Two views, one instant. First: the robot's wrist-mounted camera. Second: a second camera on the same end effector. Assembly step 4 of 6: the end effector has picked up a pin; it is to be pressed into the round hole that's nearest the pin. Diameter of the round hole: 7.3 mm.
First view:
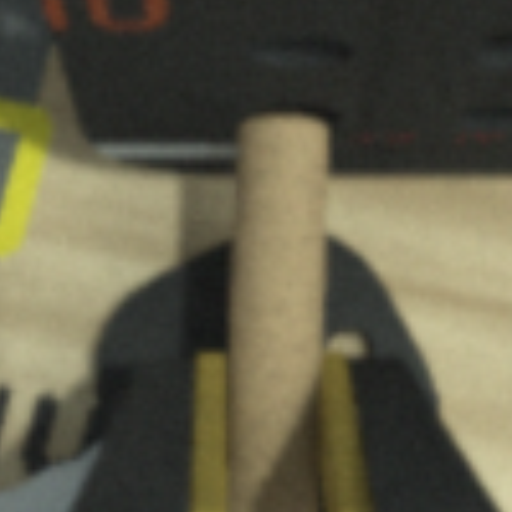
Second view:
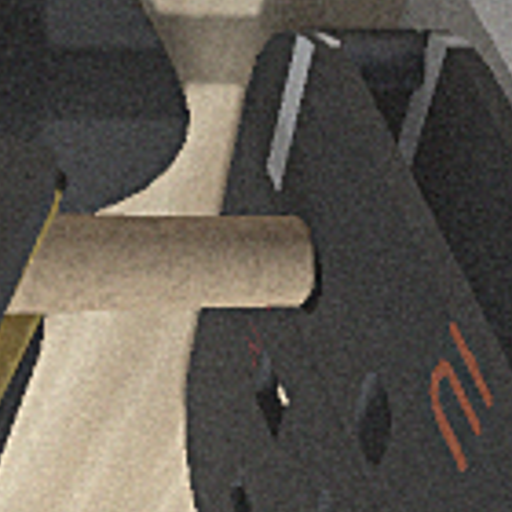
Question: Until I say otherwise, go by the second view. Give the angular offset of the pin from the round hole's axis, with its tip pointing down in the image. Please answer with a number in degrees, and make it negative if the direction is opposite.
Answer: 4
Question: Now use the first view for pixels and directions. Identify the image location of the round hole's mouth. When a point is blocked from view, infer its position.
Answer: (293, 119)
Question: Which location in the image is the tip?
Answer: (283, 124)
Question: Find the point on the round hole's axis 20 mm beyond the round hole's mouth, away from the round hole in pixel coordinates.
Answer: (297, 378)
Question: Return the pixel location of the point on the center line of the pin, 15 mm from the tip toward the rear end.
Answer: (276, 318)
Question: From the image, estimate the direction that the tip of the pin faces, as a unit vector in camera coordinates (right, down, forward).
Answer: [0.04, -0.97, 0.25]
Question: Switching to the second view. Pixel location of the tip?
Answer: (301, 260)
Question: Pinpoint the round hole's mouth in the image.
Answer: (304, 267)
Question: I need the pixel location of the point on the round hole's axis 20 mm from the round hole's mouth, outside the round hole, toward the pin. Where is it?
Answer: (26, 292)
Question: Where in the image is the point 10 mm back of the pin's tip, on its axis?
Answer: (167, 262)
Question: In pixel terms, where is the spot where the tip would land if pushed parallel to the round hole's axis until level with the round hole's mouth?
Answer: (306, 260)
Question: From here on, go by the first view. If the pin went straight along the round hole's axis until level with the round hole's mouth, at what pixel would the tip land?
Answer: (283, 119)
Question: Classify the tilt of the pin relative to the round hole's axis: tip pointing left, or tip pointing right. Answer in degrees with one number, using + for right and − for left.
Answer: 2
